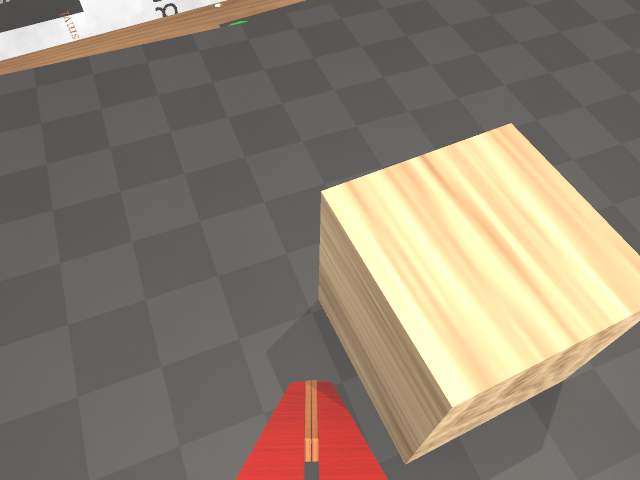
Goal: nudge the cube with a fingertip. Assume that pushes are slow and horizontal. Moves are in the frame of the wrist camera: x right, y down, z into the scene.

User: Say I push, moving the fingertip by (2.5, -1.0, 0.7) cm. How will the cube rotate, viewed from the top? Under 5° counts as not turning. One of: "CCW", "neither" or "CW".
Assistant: neither
